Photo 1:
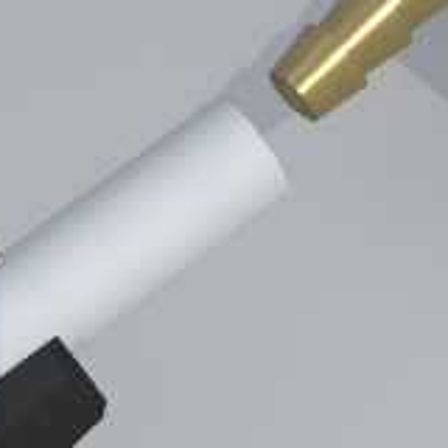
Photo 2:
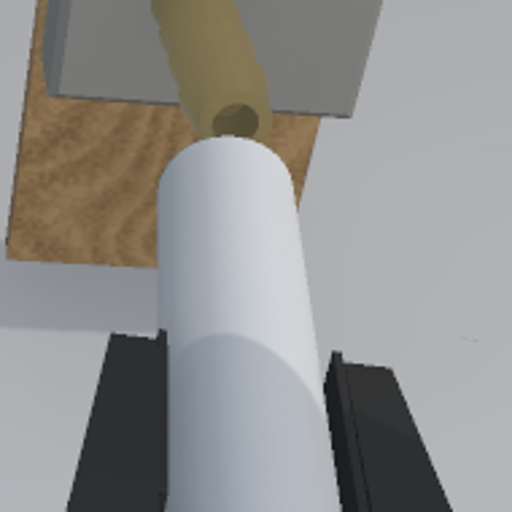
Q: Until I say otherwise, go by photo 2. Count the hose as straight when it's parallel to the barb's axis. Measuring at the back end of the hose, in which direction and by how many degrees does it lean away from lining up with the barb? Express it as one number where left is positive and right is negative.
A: +7°
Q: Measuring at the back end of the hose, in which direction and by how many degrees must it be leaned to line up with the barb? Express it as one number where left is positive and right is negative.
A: -7°
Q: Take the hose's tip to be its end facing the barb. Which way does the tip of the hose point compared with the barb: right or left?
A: Right
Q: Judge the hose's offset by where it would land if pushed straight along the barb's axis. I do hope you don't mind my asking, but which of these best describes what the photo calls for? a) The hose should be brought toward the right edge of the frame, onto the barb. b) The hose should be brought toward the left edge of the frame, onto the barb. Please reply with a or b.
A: a
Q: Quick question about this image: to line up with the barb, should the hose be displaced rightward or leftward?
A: It should be displaced rightward.
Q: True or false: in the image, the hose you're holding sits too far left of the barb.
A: True
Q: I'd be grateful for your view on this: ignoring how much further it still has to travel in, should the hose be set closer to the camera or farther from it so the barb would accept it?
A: closer
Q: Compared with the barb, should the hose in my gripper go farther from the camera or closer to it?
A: It should go closer to the camera.
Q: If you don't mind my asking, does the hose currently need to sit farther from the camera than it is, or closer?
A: closer
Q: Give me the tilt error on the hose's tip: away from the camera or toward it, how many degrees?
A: Away from the camera, 4°
